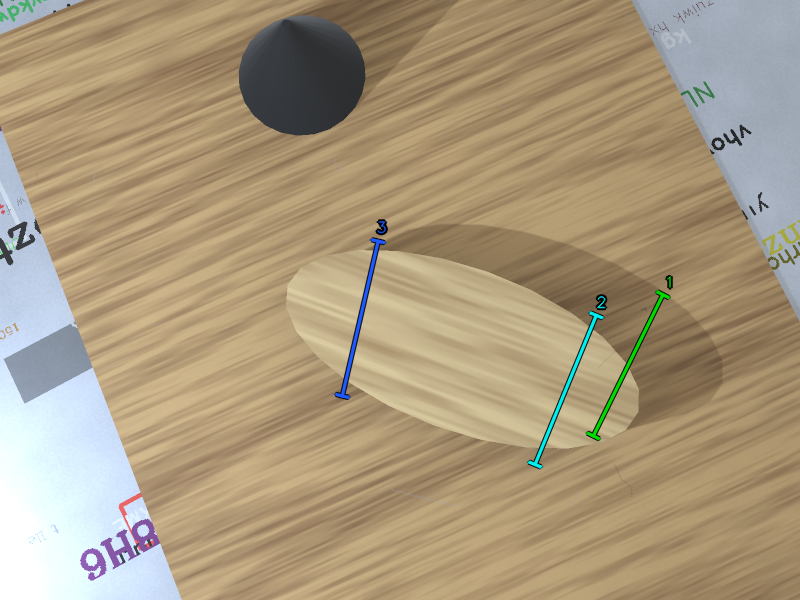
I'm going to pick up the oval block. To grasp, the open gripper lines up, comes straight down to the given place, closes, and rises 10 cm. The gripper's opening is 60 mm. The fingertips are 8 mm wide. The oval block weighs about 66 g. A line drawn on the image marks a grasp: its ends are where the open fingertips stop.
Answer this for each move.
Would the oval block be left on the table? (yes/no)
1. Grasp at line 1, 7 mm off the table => yes
